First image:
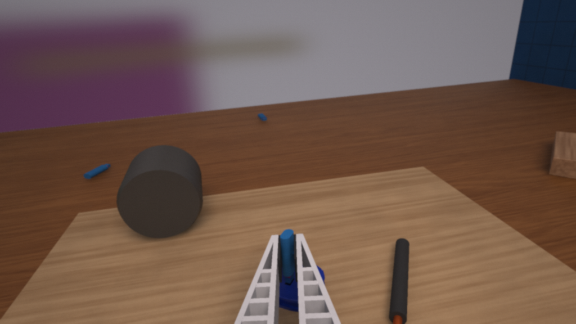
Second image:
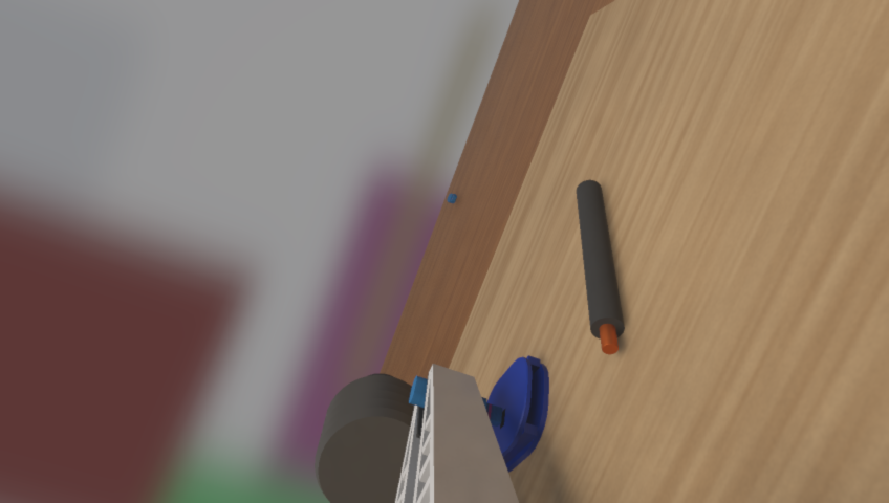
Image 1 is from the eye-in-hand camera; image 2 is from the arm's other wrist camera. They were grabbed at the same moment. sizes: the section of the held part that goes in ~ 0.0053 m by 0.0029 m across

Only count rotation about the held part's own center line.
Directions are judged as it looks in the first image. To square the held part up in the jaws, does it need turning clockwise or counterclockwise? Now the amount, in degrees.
Counterclockwise, 24.6°
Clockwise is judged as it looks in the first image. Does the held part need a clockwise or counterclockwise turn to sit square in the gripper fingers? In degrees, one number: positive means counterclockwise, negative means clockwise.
24.6
